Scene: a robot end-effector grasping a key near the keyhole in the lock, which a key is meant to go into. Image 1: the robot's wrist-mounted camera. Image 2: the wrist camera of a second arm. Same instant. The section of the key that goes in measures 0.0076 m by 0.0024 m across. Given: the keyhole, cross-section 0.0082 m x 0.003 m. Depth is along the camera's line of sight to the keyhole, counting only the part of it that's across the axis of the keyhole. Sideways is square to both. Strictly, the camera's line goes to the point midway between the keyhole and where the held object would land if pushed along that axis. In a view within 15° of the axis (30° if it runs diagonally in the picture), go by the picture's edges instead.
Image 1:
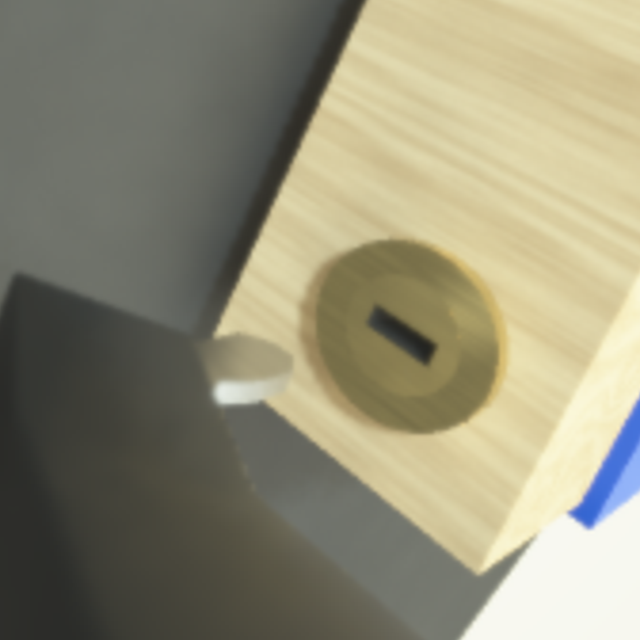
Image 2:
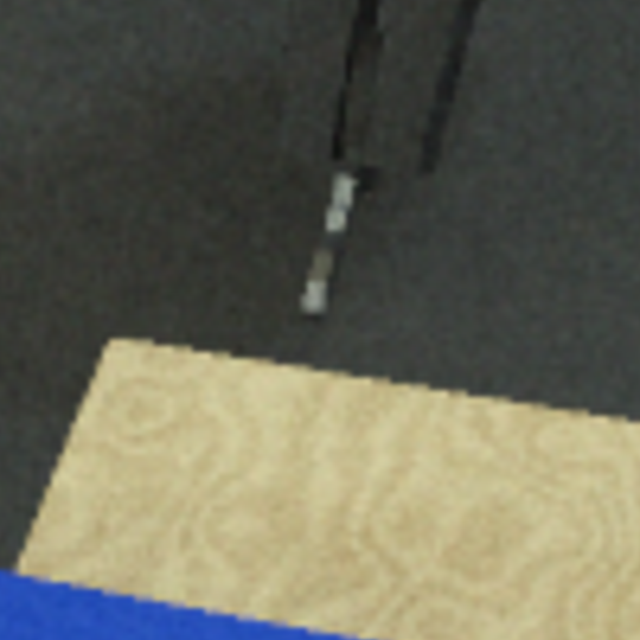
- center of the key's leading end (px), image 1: (279, 358)
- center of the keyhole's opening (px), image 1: (401, 334)
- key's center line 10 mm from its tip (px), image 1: (224, 375)
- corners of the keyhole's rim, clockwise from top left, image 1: (376, 303), (438, 345), (427, 367), (365, 324)
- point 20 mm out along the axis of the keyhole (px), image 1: (317, 355)
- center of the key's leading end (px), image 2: (312, 316)
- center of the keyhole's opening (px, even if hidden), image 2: (283, 434)
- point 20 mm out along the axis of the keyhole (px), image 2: (324, 314)
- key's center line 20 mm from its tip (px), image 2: (343, 207)
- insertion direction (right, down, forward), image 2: [-0.22, 0.76, -0.61]
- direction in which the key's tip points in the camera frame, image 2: [-0.17, 0.76, -0.62]
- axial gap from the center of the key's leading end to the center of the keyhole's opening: 22 mm
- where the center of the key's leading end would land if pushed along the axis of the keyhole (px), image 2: (268, 444)
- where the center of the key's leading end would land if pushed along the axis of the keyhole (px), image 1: (372, 336)
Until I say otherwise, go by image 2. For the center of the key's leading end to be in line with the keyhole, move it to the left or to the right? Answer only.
right
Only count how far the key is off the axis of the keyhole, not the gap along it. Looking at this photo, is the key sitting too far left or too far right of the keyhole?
It's sitting too far left.
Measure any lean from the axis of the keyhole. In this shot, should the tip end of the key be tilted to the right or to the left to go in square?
It should be tilted to the left.
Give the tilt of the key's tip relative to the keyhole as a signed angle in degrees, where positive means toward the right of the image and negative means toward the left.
+2.5°
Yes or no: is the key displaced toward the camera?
No
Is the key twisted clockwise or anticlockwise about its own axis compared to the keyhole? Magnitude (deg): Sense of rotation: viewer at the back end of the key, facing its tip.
anticlockwise, 1.7 degrees
